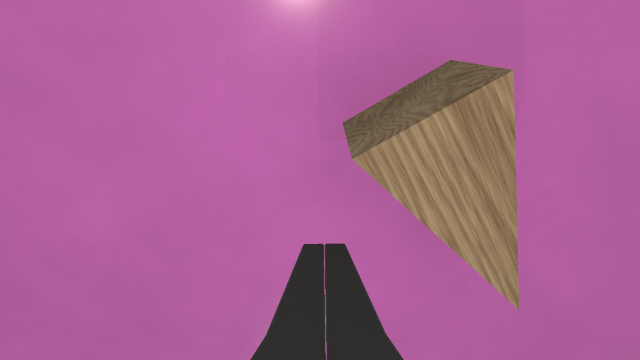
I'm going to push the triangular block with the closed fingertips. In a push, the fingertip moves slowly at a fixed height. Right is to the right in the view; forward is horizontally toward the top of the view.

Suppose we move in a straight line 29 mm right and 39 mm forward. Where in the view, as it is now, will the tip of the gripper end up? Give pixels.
[422, 151]

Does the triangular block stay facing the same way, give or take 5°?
No.

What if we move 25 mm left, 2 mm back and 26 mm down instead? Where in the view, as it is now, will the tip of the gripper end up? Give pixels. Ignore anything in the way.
[263, 226]

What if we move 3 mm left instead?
[315, 261]
